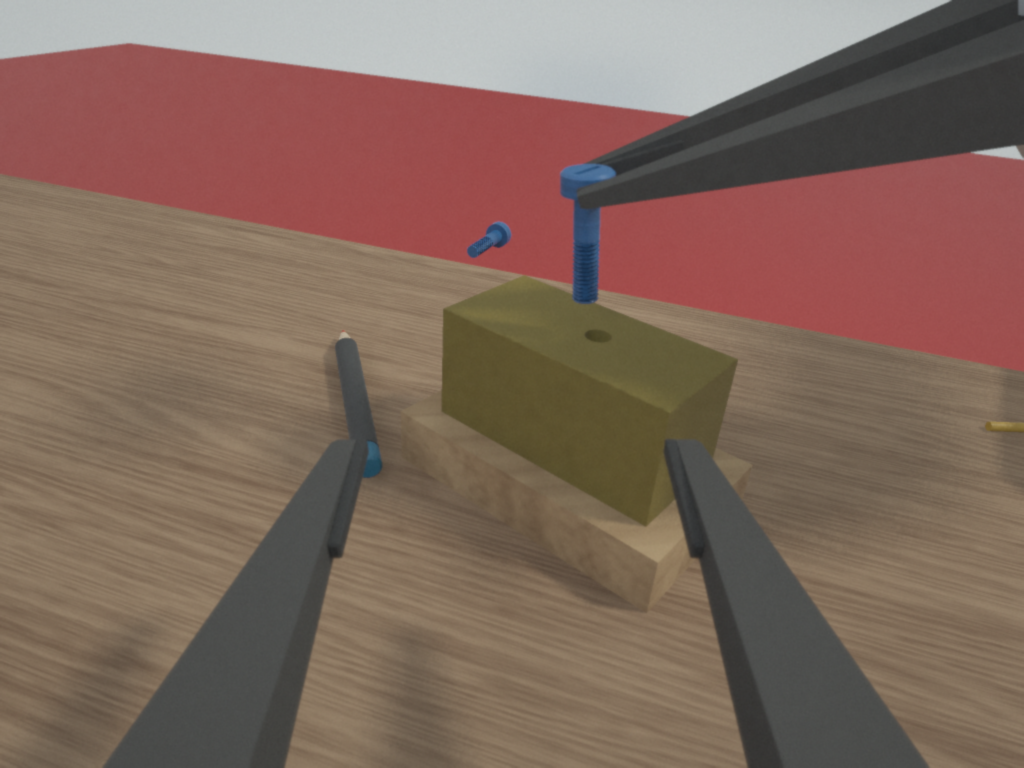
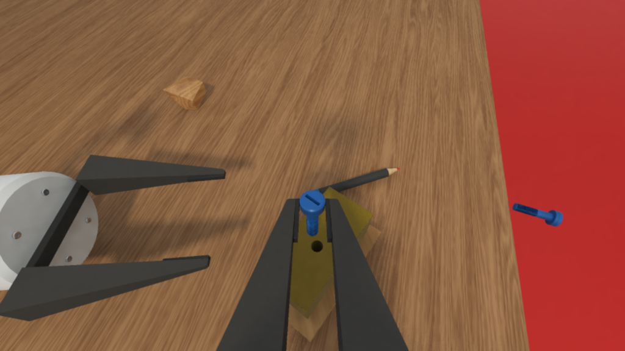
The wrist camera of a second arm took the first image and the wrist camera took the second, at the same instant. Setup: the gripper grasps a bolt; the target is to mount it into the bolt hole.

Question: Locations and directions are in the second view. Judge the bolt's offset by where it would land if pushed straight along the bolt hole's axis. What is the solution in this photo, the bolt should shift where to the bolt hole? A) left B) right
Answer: B
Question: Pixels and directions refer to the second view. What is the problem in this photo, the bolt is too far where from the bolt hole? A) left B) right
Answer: A
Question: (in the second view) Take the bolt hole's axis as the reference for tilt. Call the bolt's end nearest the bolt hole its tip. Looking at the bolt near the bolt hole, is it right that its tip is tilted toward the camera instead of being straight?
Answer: Yes
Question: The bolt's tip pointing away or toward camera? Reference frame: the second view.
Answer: toward
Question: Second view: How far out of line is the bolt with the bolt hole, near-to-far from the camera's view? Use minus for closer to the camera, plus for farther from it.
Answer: +5.8 mm
